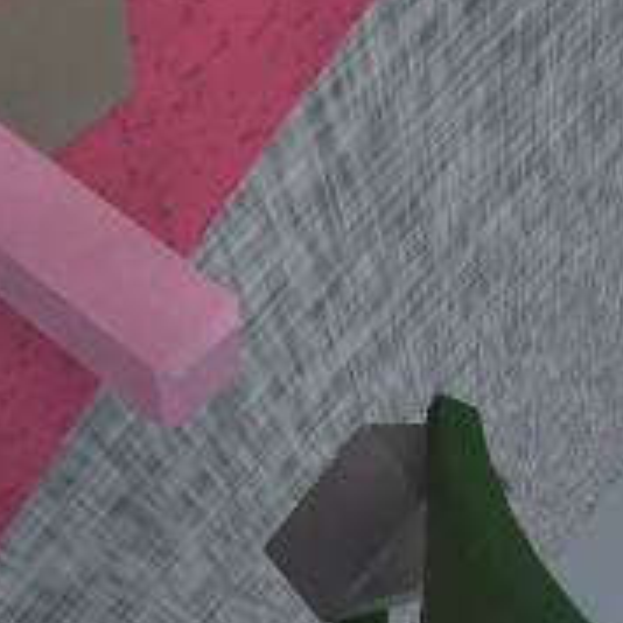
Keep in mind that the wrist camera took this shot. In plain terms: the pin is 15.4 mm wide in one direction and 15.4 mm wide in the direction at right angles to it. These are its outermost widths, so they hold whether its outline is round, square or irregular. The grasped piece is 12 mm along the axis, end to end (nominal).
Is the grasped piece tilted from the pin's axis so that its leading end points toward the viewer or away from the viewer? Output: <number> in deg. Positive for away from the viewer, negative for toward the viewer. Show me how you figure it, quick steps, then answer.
If it were straight, the grasped piece would be seen about 74° from end-on
It's seen about 69° from end-on
Its rear end leans 74 - 69 = 5° toward the viewer, so its leading end points away from the viewer
=> 5
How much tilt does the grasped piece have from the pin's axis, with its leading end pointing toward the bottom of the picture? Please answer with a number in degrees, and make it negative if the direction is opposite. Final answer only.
-11
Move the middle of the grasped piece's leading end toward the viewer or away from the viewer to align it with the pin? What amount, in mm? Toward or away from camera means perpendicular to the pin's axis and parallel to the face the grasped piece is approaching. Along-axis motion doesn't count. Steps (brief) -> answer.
Leading end at [359, 484], pin at [210, 373]
Gap along the axis ≈ 26.3 mm
Pushed straight on, it lands at [210, 368]
Its miss has a component of 3.6 px toward the viewer
Scale that way ≈ 2.97 px/mm
Offset = 3.6 / 2.97 = 1.2 mm
=> 1.2 mm away
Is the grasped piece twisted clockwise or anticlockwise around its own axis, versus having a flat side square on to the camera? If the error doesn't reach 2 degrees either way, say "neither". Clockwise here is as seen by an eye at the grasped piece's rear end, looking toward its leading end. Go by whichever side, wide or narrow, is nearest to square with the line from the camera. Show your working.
Across its leading end, its midline runs from [311, 543] to [410, 421]
Square to the camera, that would run from [293, 540] to [425, 427]
So it's rolled about 27° anticlockwise
=> anticlockwise
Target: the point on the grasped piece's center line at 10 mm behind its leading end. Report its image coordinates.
[407, 540]
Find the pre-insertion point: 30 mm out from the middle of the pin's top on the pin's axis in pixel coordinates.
[381, 505]
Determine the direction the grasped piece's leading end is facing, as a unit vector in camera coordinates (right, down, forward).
[-0.61, -0.71, 0.34]
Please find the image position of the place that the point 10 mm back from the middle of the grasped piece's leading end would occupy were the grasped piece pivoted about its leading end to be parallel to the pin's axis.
[419, 530]
